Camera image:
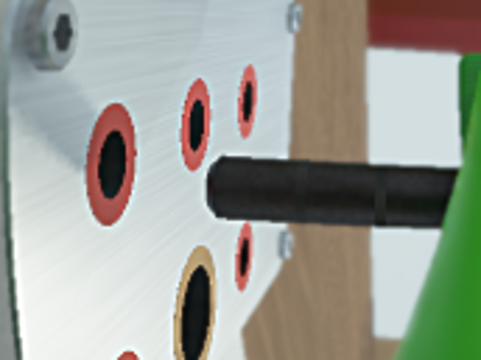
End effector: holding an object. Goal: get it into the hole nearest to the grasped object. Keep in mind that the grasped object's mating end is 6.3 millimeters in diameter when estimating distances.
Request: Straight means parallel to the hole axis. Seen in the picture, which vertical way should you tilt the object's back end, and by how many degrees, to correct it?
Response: Down, 1.9°

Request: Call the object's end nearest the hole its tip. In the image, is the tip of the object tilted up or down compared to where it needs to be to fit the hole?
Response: down

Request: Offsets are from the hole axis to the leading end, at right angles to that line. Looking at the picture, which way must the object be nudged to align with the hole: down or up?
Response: Up

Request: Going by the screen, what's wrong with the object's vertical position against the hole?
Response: It's low

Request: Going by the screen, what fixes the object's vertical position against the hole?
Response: Bring it higher

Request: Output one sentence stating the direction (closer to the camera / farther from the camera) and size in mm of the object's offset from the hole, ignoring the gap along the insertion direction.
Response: The object is 4.7 mm farther from the camera.
